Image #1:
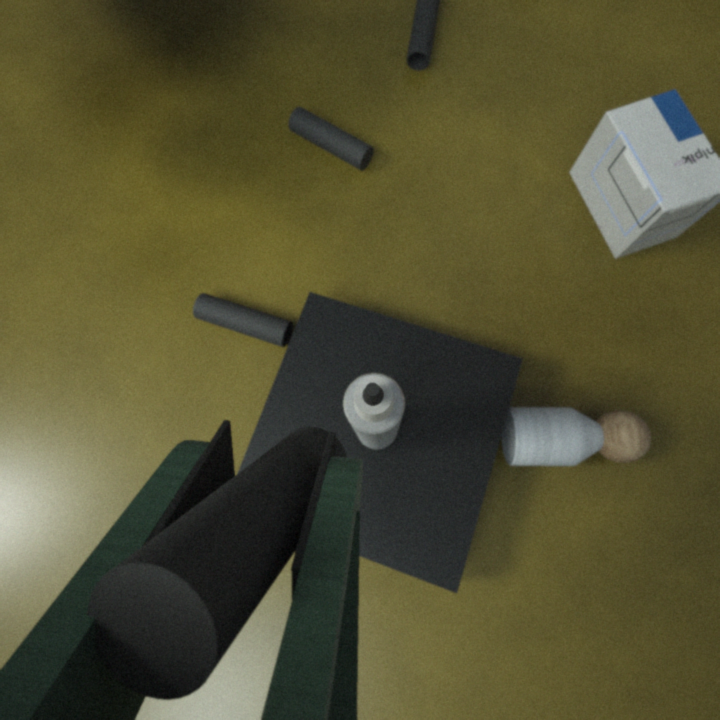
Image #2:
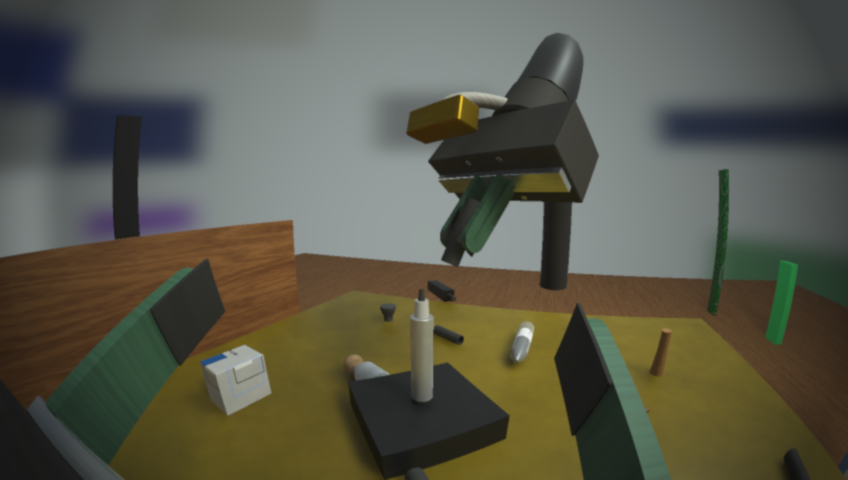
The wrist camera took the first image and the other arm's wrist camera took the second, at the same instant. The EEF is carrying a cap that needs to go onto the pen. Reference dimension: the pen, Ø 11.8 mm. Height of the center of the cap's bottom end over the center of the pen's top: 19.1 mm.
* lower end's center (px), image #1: [313, 461]
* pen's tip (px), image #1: [372, 389]
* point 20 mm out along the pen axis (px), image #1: [370, 371]
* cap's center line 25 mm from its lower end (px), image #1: [262, 514]
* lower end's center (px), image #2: [449, 263]
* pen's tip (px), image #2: [421, 289]
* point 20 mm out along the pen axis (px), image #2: [421, 263]
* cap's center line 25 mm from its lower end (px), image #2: [461, 233]
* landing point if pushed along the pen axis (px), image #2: [449, 287]
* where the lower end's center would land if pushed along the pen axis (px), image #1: [324, 464]
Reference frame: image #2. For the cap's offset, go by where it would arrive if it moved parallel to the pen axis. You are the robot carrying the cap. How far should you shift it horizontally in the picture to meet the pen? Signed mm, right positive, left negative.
-21.3 mm
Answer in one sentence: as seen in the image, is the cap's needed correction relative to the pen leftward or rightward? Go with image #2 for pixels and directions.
Its needed correction is leftward.
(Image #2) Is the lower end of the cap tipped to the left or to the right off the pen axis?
left
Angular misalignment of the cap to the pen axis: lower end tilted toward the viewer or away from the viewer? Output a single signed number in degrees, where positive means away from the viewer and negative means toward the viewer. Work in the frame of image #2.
-8
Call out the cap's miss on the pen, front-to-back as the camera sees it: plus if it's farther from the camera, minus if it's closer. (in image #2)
+4.9 mm
